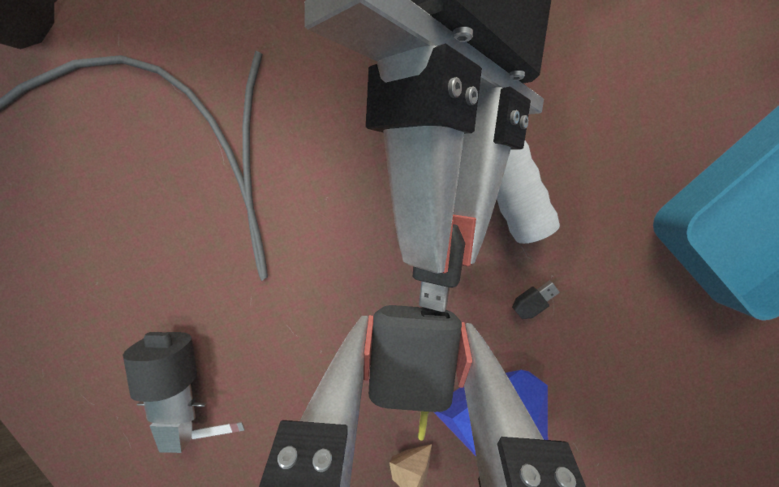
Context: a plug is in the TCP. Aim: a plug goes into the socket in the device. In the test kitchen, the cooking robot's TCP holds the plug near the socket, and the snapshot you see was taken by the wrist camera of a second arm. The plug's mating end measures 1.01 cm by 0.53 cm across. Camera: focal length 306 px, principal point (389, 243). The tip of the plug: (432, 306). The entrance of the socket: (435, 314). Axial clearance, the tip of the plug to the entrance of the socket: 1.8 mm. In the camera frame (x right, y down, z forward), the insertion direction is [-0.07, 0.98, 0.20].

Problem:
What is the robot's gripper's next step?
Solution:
Tilt the plug's tail end 6° away from the camera, pivoting on its tip. Twist it 21° counterclockwise, as seen from its tail end. Shift the plug 1.2 mm right and 2.7 mm towards the camera. Then slide it straight in.

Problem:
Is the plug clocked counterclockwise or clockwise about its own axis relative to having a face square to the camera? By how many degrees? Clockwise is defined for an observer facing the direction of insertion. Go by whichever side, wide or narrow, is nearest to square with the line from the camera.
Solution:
Clockwise, 12°

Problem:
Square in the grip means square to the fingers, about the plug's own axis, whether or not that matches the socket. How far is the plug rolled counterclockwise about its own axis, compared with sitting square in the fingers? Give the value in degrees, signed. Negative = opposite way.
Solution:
22
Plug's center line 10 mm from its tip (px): (435, 281)
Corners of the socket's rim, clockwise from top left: (420, 310), (448, 312), (450, 318), (421, 316)
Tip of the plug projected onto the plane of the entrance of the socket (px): (432, 311)
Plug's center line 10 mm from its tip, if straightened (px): (435, 280)
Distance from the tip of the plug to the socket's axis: 3.0 mm
